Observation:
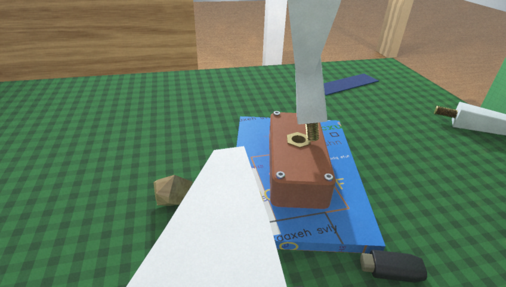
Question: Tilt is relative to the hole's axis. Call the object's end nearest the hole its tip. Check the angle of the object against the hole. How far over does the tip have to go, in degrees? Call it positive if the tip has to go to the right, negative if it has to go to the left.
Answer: -11°

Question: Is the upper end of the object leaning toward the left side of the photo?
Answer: Yes

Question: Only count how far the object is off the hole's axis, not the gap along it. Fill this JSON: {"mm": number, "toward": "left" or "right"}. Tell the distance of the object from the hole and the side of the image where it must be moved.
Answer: {"mm": 11.0, "toward": "left"}
